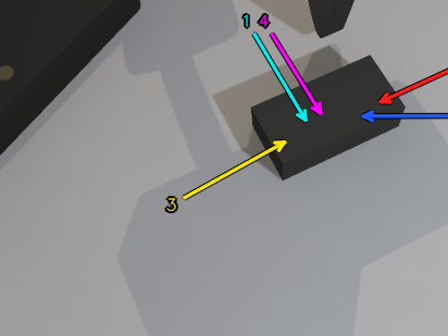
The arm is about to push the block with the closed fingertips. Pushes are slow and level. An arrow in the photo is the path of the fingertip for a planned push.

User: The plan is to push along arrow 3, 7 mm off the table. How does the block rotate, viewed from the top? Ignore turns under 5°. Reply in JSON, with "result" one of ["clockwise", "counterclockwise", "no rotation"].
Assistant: {"result": "no rotation"}

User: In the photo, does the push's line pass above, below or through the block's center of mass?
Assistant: Through it

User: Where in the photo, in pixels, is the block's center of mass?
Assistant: (327, 117)

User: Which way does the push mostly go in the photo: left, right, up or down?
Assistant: right
